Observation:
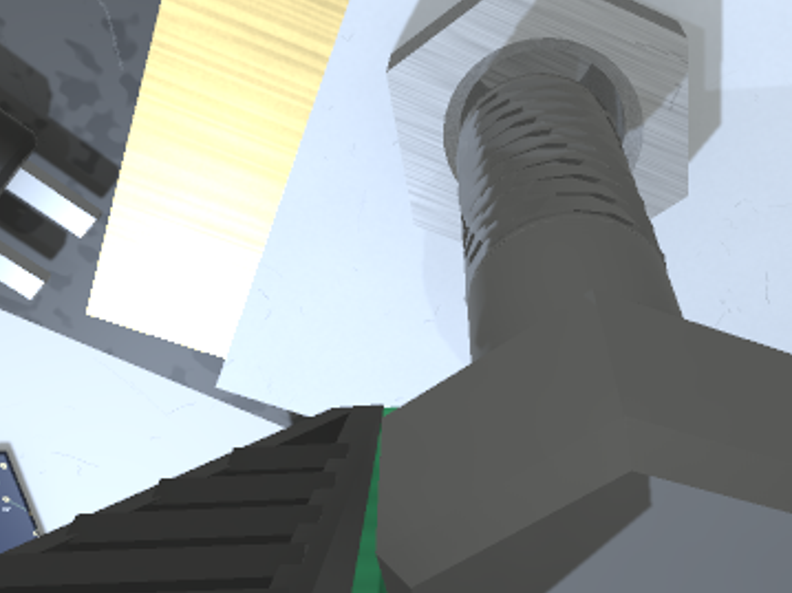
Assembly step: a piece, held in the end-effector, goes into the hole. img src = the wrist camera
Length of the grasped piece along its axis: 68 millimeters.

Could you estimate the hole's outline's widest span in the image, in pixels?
168
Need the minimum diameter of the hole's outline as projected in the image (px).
155
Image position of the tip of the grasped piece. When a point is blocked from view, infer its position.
[536, 145]
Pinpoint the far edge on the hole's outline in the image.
[551, 210]
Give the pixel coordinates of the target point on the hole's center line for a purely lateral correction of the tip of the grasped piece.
[544, 142]
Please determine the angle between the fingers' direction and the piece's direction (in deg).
6.4
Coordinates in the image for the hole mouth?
[543, 136]
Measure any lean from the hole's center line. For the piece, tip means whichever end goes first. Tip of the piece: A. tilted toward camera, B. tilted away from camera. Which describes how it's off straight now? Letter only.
A
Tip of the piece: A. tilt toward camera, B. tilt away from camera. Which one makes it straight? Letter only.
B
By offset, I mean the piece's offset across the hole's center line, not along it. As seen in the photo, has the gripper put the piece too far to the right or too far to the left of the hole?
It has put it too far to the left.
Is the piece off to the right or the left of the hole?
It's off to the left.
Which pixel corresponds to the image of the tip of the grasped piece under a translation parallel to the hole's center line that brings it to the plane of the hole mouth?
[535, 139]
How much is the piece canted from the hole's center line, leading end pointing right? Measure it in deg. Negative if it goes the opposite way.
-2.6
